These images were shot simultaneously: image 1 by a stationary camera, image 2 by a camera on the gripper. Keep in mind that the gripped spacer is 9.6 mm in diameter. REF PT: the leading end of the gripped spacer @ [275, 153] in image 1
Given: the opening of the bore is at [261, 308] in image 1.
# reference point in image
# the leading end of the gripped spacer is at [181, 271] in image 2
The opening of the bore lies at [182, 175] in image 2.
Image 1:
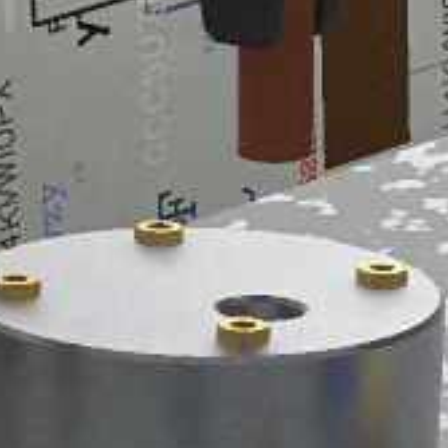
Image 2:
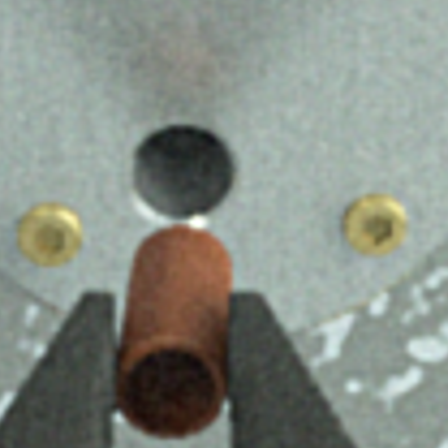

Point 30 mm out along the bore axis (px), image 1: [269, 81]
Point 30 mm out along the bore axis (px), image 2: [181, 303]
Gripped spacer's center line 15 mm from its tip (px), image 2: [174, 344]
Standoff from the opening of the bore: 20.8 mm
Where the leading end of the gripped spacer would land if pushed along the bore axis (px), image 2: [182, 186]
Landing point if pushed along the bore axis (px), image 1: [269, 309]
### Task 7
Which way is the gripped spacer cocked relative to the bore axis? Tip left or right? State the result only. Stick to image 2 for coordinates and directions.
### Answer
Right
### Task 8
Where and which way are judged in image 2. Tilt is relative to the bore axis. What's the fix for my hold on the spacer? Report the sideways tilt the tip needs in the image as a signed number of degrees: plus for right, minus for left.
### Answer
-2°
